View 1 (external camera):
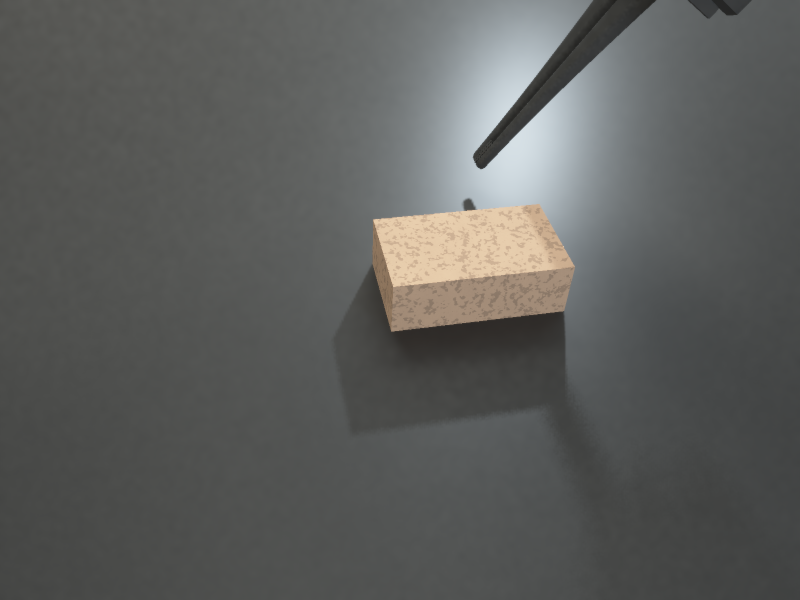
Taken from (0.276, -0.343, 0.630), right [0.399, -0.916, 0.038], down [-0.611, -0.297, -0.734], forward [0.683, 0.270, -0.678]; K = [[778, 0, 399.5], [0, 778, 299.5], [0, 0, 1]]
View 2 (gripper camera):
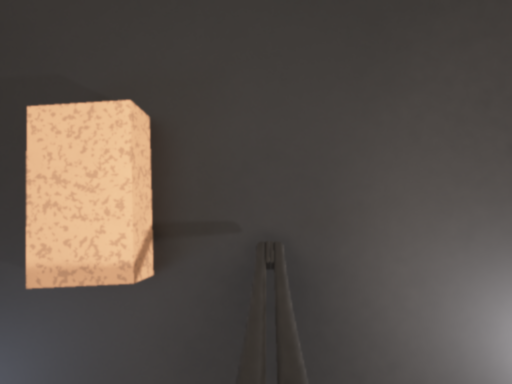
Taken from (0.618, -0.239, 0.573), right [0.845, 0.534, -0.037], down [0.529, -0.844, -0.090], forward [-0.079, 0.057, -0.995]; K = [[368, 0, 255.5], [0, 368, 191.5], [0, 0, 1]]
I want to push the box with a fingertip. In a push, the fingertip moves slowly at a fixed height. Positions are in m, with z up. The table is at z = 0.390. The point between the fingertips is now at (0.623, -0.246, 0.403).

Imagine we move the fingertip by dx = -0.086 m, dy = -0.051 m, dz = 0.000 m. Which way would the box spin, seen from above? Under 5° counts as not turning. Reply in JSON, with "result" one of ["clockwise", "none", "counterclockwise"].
{"result": "clockwise"}
